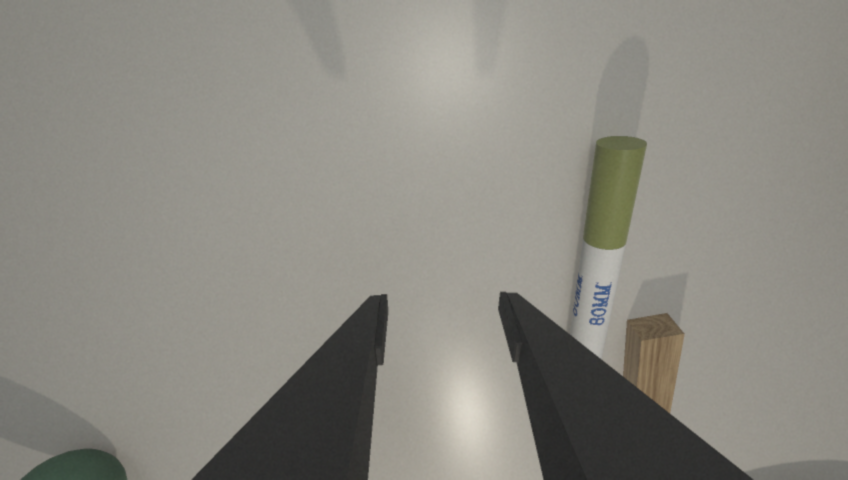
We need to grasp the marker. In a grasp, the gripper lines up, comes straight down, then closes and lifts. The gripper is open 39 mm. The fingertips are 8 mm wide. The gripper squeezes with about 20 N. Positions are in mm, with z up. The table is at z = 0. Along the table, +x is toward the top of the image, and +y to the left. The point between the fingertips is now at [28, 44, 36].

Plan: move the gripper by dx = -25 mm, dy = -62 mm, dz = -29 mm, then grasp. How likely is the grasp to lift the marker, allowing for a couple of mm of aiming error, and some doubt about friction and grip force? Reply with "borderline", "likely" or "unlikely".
likely
